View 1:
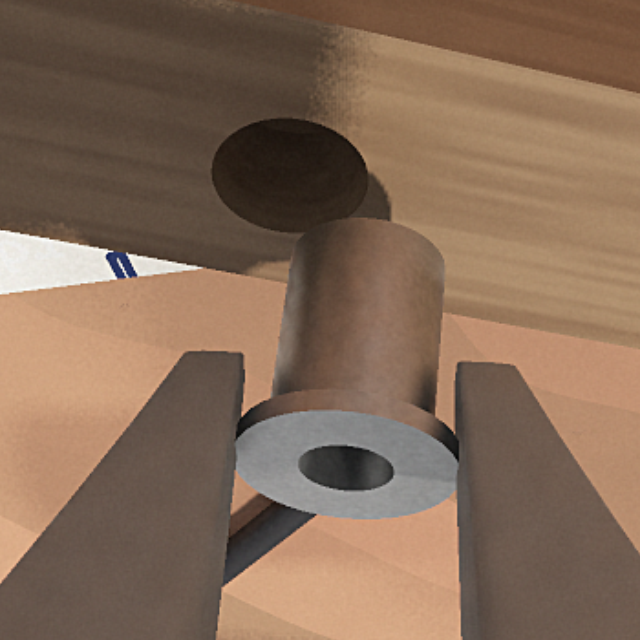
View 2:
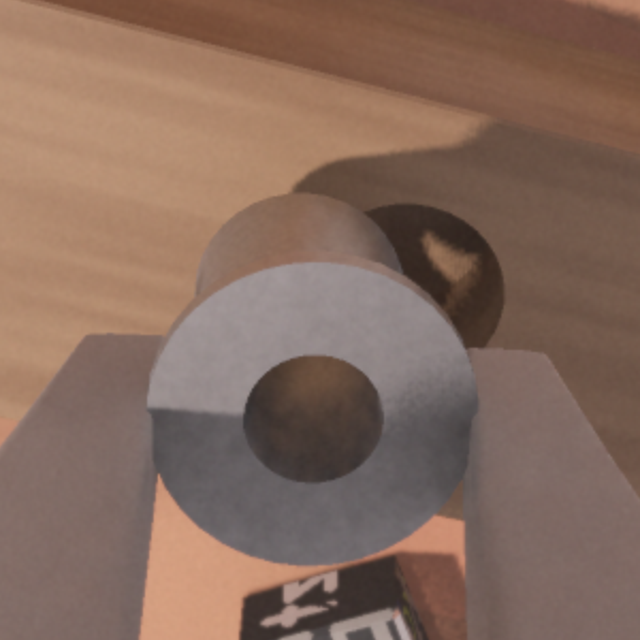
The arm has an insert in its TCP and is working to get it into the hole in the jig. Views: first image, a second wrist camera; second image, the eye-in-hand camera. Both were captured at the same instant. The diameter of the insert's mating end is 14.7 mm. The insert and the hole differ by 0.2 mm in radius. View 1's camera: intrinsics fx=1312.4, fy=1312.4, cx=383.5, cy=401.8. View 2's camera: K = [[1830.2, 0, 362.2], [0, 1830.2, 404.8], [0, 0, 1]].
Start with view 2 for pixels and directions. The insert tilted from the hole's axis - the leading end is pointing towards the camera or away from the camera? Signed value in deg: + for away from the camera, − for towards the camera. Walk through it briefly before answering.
If it were straight, the insert would be seen about 26° from end-on
It's seen about 20° from end-on
Its back end leans 26 - 20 = 6° towards the camera, so its leading end points away from the camera
Final answer: +6
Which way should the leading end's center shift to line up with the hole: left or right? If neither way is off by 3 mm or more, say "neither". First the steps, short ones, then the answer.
Leading end at (299, 293), hole at (404, 296)
Gap along the axis ≈ 7.7 mm
Pushed straight in, it lands at (302, 247)
Its miss has a component of 102.3 px left
Scale that way ≈ 13.43 px/mm
Offset = 102.3 / 13.43 = 7.6 mm
Final answer: Right
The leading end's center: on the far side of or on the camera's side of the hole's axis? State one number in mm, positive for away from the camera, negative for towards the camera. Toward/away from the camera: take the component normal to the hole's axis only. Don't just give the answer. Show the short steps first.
View 2: leading end at (299, 293), hole at (404, 296)
View 1: leading end at (368, 266), hole at (290, 178)
Let g be the gap along the axis, d the offset away from view 2's camera, and s the offset to the right in view 2
s ≈ -7.6 mm
In view 2 it looks -0.6 mm out along the axis: 0.44 g + 0.9 d + 0.06 s = -0.6
In view 1 it looks 7.5 mm out along the axis: 0.7 g - 0.71 d + 0.08 s = 7.5
Solving: g = 7.6 mm, d = -3.9 mm
Final answer: -3.9
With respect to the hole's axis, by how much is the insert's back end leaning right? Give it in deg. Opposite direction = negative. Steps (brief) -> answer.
Leading end at (299, 293)
20 mm back along its center line: (312, 408)
If it were straight, that would be at (290, 437)
The difference has a component of 21.8 px right
At about 16.52 px/mm, that's 21.8 / 16.52 = 1.3 mm
Its back end leans asin(1.3 / 20) = 4° that way, so its leading end points left
Final answer: +4
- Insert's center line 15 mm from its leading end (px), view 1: (353, 402)
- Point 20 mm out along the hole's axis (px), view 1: (276, 340)
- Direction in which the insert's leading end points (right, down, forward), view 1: [0.08, -0.86, 0.51]
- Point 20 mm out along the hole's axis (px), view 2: (411, 430)
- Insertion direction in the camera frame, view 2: [0.00, -0.49, 0.87]
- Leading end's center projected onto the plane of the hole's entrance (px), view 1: (370, 208)
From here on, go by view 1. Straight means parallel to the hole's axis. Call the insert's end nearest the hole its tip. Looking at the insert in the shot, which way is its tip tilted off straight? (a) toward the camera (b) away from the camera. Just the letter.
a
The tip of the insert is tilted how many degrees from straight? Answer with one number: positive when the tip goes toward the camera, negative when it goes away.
+6°
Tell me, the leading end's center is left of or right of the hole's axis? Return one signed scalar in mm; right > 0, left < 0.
+7.9
